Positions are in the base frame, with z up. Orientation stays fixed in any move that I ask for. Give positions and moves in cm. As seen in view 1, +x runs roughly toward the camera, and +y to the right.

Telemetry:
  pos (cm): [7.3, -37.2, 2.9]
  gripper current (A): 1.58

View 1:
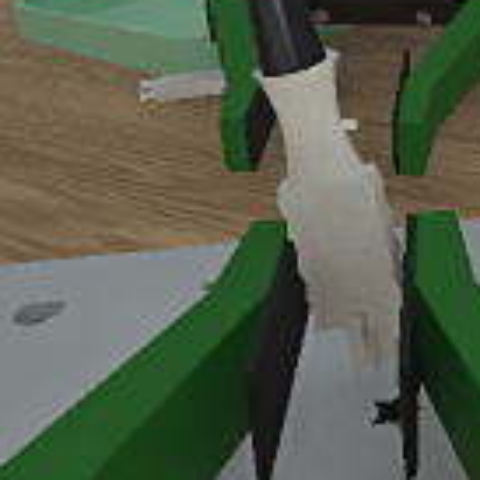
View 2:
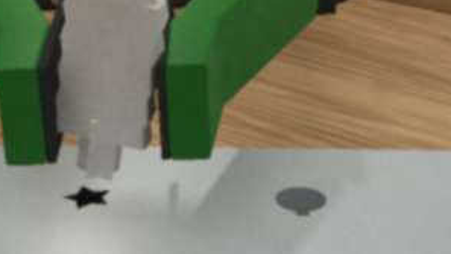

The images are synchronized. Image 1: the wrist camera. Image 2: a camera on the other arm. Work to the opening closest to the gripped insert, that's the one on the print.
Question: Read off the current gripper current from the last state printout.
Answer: 1.58 A
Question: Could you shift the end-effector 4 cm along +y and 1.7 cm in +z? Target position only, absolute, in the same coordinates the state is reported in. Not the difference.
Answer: [7.3, -33.2, 4.6]
